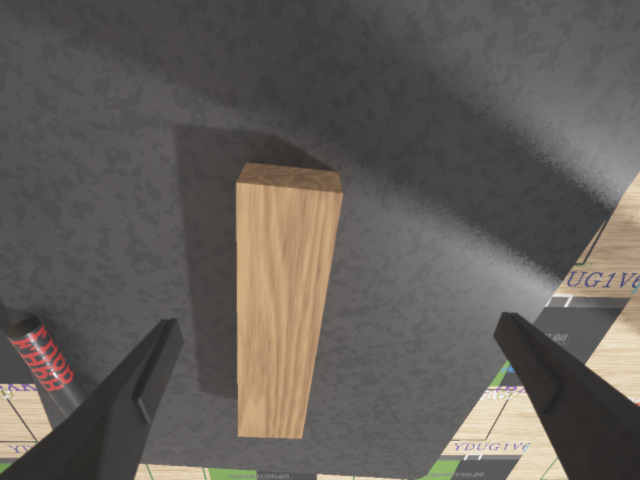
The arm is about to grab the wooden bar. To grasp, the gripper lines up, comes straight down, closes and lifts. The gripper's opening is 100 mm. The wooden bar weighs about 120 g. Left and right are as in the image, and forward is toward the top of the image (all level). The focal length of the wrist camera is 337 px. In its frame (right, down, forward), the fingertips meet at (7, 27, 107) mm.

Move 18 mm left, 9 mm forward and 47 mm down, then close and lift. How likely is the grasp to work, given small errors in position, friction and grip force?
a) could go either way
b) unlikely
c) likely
b

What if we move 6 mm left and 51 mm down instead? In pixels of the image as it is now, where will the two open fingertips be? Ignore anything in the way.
(204, 244) and (429, 241)

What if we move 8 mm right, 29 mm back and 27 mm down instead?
(235, 332) and (467, 327)

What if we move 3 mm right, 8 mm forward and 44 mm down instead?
(218, 236) and (458, 233)

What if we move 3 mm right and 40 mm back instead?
(212, 405) and (476, 398)

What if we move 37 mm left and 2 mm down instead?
(62, 328) and (379, 322)

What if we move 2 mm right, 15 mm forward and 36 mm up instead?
(114, 409) and (607, 395)

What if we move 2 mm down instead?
(183, 324) and (493, 318)
